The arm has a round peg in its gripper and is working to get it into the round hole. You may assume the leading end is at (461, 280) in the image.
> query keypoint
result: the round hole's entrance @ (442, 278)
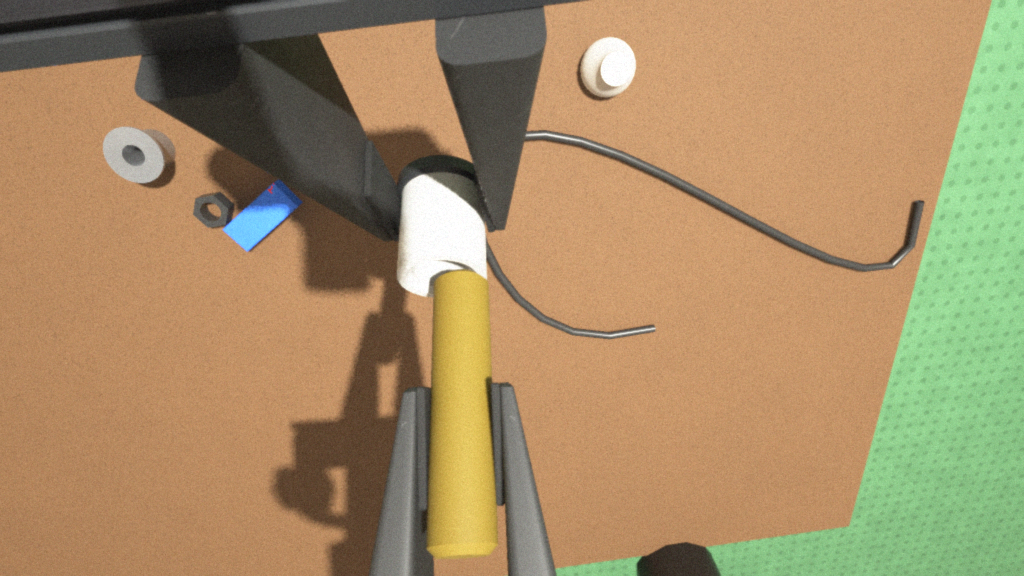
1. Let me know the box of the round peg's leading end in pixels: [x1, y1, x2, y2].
[440, 268, 481, 290]

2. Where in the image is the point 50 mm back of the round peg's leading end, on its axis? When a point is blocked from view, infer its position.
(462, 455)

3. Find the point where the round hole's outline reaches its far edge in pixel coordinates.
(442, 291)

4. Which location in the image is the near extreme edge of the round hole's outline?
(441, 263)

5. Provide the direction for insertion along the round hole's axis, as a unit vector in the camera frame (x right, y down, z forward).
[-0.05, -0.89, 0.45]

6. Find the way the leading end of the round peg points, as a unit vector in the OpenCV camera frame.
[-0.06, -0.86, 0.51]

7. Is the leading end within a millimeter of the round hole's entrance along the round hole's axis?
yes

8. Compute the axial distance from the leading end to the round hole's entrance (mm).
0.5 mm

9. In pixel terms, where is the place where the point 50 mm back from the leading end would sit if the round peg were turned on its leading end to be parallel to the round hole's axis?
(462, 458)

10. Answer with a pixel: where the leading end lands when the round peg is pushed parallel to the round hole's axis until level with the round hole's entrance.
(461, 278)

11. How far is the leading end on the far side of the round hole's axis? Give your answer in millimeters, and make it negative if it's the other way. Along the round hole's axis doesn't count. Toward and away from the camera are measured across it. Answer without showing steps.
+0.1

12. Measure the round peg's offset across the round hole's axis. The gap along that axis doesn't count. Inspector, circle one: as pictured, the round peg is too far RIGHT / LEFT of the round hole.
Right

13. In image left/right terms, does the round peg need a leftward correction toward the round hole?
Yes

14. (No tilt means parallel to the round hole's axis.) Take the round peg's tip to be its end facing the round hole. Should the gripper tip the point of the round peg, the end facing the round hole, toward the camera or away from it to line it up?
Toward the camera

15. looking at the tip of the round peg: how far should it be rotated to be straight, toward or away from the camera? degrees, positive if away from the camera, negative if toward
-3°
